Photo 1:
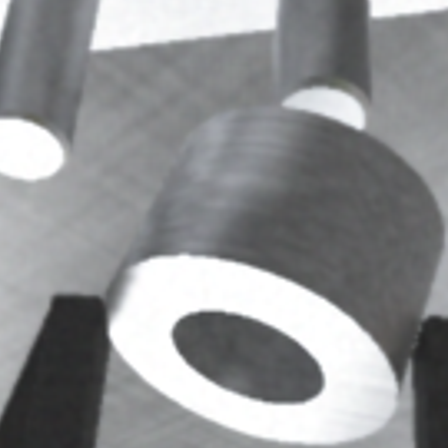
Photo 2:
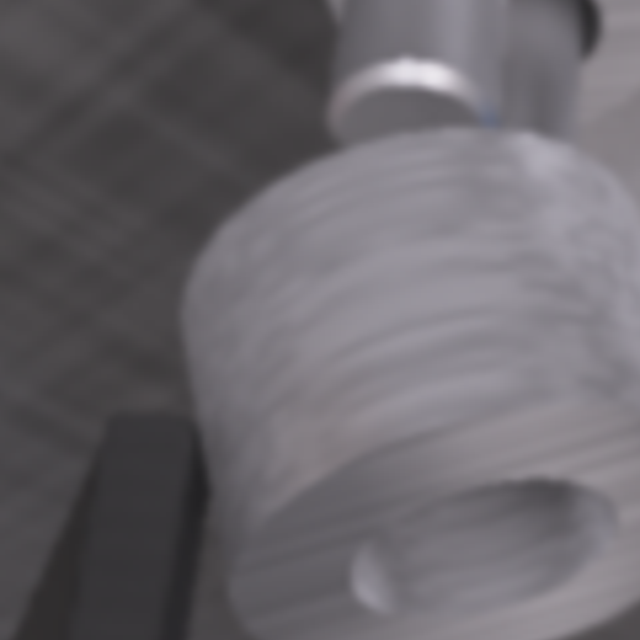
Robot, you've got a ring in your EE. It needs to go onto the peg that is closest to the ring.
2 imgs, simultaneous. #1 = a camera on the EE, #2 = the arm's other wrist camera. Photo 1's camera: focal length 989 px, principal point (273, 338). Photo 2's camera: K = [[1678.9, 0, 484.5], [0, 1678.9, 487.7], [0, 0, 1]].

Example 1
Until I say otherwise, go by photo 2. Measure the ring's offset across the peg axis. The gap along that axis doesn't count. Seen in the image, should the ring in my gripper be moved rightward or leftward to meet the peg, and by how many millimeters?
Leftward, 1.1 mm
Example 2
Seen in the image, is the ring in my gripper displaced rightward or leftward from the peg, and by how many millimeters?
Rightward, 1.1 mm
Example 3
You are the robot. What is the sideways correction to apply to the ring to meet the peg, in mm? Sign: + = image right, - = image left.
-1.1 mm
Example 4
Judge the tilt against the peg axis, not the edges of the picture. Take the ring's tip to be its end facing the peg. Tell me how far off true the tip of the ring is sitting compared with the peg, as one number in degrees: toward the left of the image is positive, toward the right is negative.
16°
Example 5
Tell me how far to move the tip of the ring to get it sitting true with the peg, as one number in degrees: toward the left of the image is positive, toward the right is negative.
-16°
